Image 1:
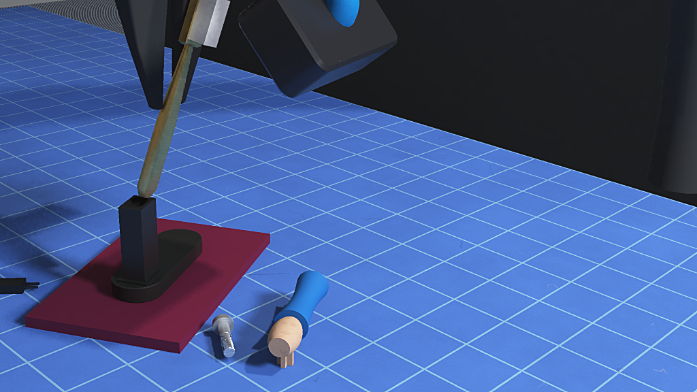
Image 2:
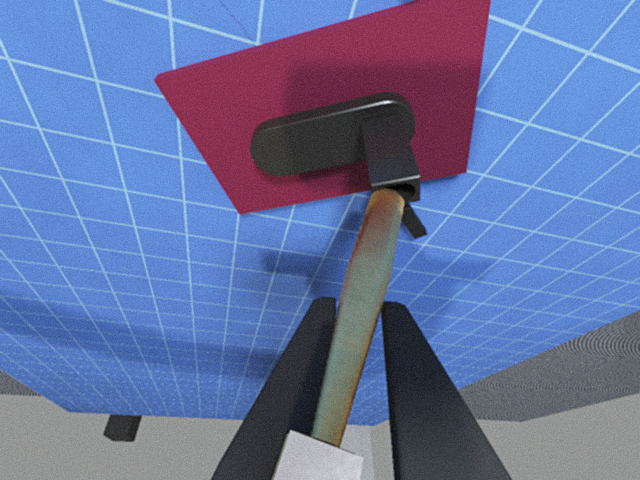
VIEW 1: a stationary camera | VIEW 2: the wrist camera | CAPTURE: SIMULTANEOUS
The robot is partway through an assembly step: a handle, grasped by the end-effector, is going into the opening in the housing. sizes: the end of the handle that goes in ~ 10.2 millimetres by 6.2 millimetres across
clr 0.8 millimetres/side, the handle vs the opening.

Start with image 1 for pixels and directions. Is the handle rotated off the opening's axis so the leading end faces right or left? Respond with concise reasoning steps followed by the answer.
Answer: Leading end at [144, 196]
50 mm back along its center line: [175, 91]
If it were straight, that would be at [138, 89]
The difference has a component of 37.3 px right
At about 2.33 px/mm, that's 37.3 / 2.33 = 16.0 mm
Its back end leans asin(16.0 / 50) = 19° that way, so its leading end points left
So: left
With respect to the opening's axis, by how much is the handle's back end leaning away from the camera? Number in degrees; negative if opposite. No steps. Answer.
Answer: 7
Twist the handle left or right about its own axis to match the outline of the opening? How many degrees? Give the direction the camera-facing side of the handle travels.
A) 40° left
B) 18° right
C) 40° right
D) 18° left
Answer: B
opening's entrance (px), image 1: [137, 202]
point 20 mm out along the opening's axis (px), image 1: [134, 160]
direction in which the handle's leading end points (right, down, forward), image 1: [-0.32, 0.93, 0.18]
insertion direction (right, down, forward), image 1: [-0.03, 0.93, 0.38]
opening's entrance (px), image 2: [396, 193]
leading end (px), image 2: [388, 194]
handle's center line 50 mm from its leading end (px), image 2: [354, 326]
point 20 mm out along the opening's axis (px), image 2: [407, 242]
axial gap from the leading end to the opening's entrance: 2.2 mm
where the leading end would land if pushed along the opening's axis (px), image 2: [387, 189]
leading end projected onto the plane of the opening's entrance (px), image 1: [144, 200]
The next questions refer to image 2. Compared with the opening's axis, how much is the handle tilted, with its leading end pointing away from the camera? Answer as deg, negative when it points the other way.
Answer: 15
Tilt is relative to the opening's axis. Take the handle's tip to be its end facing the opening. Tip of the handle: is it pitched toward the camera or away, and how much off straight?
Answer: Away, 15°
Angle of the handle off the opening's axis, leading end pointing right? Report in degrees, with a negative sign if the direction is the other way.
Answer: 13
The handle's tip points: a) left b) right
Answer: b
